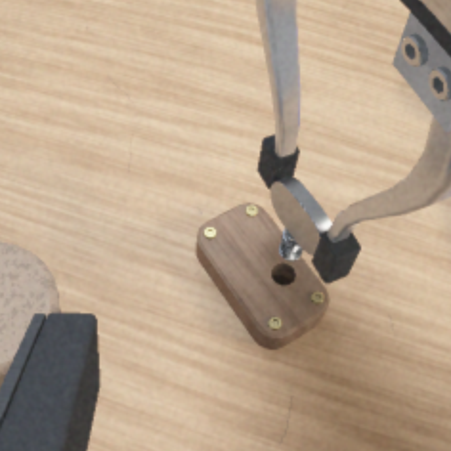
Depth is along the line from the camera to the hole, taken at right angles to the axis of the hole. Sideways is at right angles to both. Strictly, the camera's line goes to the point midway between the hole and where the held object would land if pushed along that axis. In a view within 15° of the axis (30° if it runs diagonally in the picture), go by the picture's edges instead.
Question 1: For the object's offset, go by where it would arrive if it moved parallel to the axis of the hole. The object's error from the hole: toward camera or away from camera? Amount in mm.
Away from camera, 2 mm.
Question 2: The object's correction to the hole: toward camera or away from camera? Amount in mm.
Toward camera, 2 mm.
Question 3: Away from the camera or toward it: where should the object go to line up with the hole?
Toward it
